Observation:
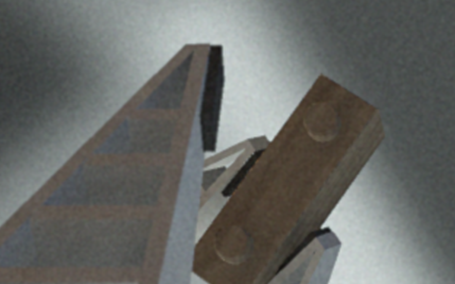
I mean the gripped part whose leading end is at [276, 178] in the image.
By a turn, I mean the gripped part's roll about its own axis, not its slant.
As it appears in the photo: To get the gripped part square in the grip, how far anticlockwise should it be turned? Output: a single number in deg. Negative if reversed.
-20
